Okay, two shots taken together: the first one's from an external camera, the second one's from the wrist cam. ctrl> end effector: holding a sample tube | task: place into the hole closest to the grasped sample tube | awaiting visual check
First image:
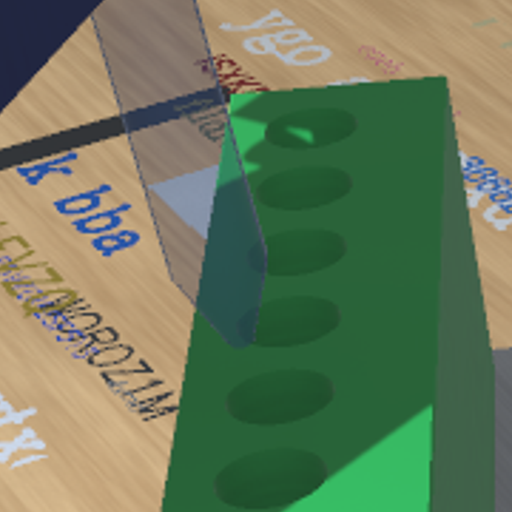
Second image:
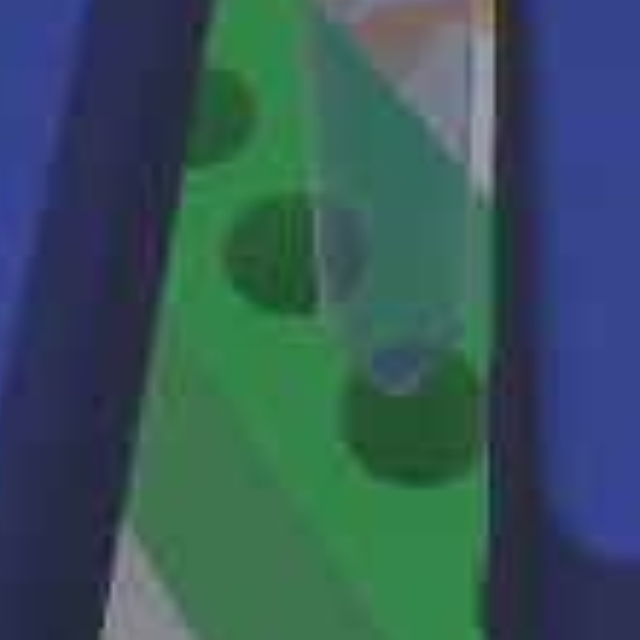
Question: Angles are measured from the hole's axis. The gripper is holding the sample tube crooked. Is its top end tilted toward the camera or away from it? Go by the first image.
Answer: away
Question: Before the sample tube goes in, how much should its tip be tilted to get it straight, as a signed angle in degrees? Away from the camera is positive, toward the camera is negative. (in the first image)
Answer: +4°
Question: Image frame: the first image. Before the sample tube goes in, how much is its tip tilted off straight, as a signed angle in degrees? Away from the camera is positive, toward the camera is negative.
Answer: -4°
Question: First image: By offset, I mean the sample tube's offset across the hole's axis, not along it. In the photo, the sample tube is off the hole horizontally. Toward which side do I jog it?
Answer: The right side
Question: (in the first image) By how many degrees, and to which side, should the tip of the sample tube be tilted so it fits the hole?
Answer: 3° to the left
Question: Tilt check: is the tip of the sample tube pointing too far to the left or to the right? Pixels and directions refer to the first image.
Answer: right
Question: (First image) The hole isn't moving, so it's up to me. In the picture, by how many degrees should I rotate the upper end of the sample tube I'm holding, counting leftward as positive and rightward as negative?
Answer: -3°
